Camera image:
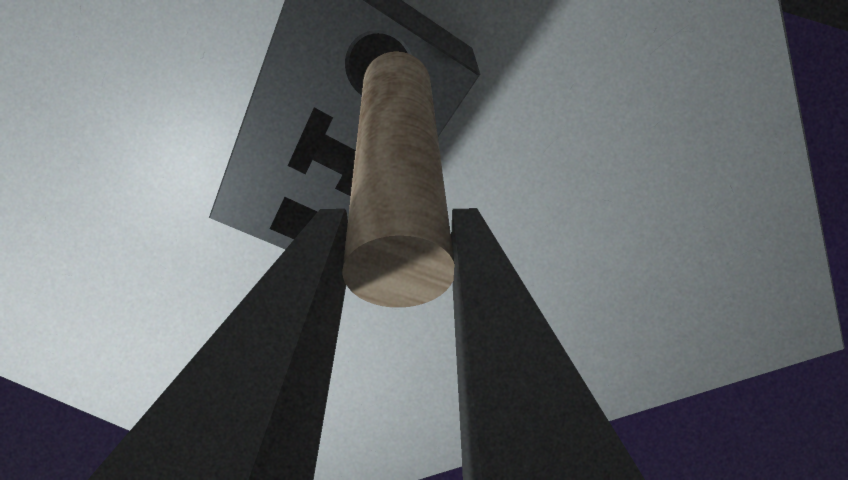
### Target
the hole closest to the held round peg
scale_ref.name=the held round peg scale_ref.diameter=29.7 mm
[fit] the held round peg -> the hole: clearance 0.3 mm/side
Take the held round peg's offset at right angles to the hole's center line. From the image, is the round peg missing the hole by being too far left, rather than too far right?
No

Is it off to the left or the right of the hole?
right

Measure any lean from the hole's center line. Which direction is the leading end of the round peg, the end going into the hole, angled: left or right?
left

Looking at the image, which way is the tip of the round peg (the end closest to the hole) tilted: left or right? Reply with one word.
left

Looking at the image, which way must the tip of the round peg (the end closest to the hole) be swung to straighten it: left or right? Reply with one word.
right

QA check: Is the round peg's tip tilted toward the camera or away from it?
The tip is tilted 6° toward the camera.

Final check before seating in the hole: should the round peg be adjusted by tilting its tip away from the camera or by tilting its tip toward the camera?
It should be adjusted by tilting its tip 6° away from the camera.
